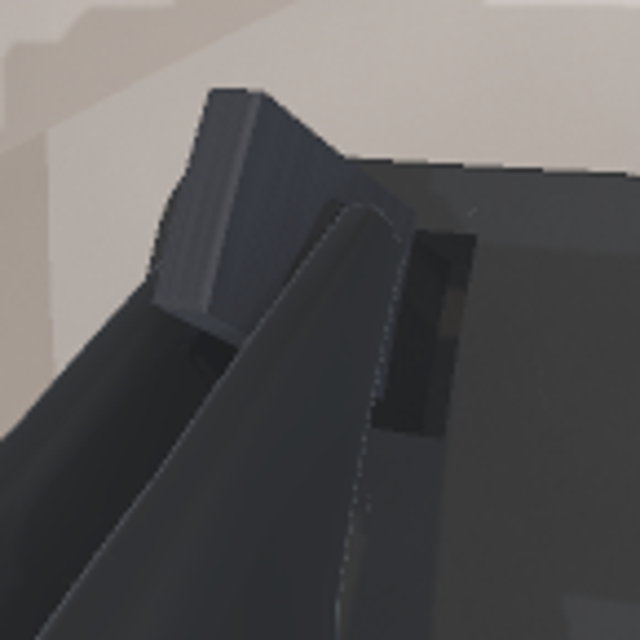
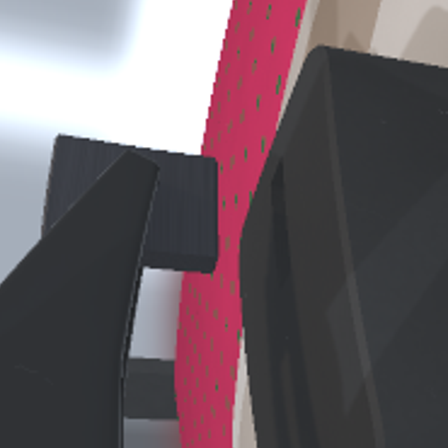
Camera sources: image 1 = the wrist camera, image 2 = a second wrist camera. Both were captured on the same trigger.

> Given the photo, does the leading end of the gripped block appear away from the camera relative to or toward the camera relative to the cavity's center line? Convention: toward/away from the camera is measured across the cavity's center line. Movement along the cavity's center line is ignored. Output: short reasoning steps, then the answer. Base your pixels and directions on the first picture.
The first picture: tip at (377, 303), cavity at (421, 330)
The second picture: tip at (215, 214), cavity at (279, 223)
Let g be the gap along the axis, d the offset away from the first picture's camera, and s the offset downward in the first picture
s ≈ -0.1 mm
In the first picture it looks 4.1 mm out along the axis: 0.56 g + 0.83 d = 4.1
In the second picture it looks 8.8 mm out along the axis: 0.98 g + 0.21 d - 0.04 s = 8.8
Solving: g = 9.3 mm, d = -1.3 mm
=> toward
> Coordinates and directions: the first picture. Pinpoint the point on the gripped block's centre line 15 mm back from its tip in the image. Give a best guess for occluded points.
(270, 237)
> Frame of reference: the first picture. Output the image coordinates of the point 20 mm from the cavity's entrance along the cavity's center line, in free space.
(290, 252)
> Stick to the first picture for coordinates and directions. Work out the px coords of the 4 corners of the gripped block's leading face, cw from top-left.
(374, 217), (414, 221), (382, 393), (341, 387)
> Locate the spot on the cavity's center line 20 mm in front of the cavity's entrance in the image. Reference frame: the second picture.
(138, 208)
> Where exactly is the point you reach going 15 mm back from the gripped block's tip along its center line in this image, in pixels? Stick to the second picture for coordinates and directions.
(106, 201)
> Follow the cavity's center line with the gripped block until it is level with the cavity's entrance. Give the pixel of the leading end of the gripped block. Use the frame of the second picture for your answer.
(281, 221)
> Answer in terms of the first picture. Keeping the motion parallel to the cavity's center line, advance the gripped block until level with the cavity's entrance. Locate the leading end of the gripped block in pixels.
(433, 336)
